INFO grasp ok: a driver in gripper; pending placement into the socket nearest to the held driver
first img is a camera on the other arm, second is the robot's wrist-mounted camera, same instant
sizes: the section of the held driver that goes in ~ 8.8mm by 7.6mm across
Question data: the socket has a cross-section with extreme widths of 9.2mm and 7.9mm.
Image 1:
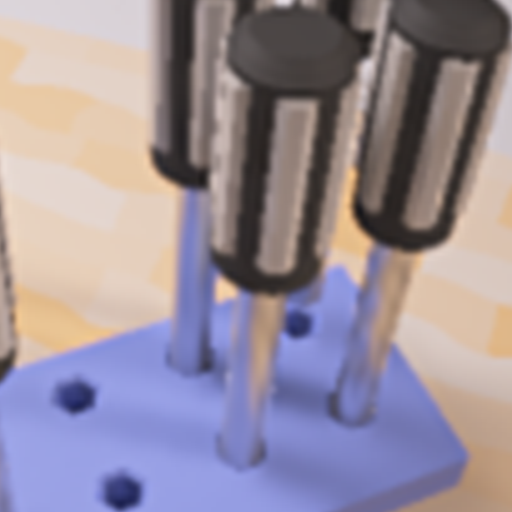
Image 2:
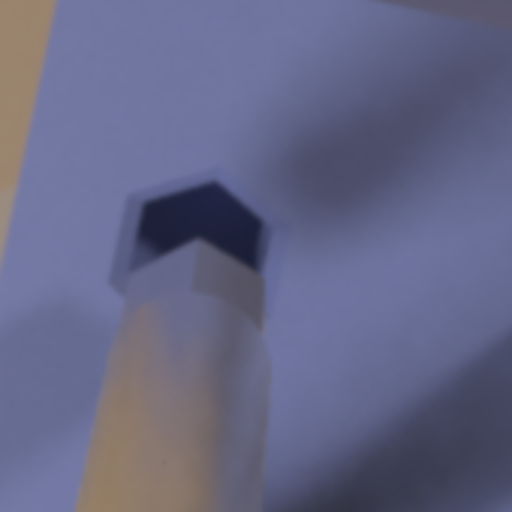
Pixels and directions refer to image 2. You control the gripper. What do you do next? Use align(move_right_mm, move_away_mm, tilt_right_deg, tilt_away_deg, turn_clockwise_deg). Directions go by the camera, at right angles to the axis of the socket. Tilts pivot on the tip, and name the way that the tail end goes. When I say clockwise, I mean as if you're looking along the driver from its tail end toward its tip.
align(-0.1, 0.0, 1, 1, 11)
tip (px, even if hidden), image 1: x=302, y=294
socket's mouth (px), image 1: x=297, y=321
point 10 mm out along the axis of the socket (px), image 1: x=302, y=292
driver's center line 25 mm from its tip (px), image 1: x=315, y=212
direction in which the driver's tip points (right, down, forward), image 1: [0.00, 0.56, 0.83]
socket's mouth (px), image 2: x=199, y=256
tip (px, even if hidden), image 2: x=197, y=309
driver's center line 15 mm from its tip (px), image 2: x=184, y=403
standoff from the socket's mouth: 9 mm
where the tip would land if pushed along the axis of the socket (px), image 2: x=201, y=257
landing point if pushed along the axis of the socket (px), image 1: x=297, y=321

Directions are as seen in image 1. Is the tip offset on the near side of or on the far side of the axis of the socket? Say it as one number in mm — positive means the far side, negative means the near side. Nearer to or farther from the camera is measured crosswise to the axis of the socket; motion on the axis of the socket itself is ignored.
0
